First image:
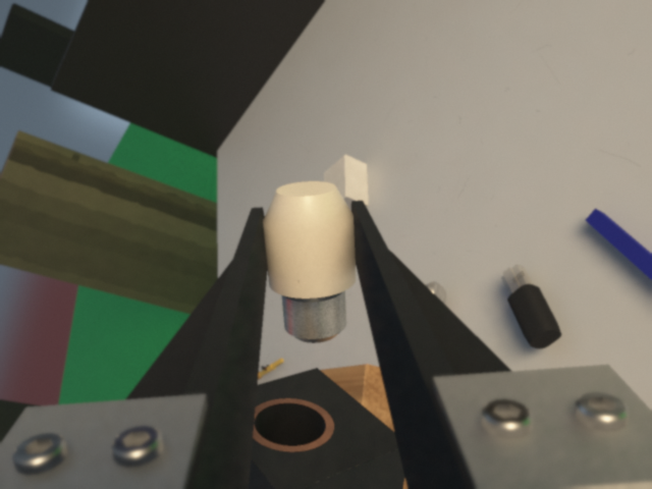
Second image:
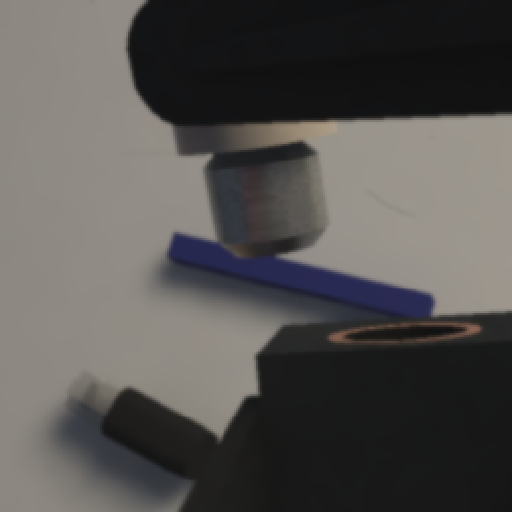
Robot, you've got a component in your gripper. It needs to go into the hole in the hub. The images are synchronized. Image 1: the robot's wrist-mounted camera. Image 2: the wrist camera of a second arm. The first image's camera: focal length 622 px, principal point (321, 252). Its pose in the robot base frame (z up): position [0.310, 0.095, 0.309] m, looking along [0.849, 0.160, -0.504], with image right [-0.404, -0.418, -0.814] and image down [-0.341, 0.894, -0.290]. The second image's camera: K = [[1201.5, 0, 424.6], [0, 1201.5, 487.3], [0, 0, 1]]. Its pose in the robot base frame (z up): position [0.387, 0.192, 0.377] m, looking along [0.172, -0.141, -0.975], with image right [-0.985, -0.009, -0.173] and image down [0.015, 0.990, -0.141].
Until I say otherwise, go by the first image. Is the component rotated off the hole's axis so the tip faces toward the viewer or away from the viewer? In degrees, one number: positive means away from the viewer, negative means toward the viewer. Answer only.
0
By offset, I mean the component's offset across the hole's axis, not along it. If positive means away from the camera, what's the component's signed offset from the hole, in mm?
+23 mm
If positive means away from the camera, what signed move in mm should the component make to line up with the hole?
-23 mm
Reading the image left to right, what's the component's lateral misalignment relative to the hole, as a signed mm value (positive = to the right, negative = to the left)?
+4 mm
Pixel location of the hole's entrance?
(290, 423)
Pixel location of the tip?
(316, 332)
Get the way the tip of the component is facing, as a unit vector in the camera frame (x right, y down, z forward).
[0.06, 0.94, 0.34]
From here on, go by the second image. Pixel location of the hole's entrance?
(404, 332)
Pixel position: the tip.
(276, 249)
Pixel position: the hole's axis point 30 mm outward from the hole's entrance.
(389, 76)
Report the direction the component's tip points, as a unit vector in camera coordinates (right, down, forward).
[0.13, 0.93, 0.35]
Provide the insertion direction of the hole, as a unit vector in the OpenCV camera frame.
[0.06, 0.97, 0.24]
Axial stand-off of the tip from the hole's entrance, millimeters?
10 mm
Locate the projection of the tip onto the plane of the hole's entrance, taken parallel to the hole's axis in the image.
(282, 325)
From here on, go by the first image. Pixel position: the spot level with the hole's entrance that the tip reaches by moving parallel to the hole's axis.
(313, 369)
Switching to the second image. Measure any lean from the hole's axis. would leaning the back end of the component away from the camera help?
yes
